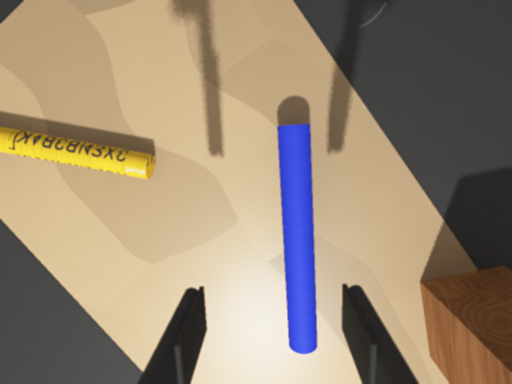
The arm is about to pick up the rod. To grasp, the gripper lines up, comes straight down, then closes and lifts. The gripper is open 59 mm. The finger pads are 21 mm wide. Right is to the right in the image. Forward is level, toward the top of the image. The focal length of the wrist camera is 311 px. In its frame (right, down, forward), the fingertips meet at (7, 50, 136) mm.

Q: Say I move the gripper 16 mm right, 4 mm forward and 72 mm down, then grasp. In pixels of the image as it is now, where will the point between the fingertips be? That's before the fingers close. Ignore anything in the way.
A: (295, 241)

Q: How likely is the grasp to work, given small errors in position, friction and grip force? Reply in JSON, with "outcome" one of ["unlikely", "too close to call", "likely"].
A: {"outcome": "likely"}

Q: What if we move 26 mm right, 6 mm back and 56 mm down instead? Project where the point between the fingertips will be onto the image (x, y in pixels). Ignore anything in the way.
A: (313, 265)

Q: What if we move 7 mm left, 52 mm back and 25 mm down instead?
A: (258, 367)

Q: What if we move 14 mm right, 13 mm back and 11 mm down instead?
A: (300, 318)
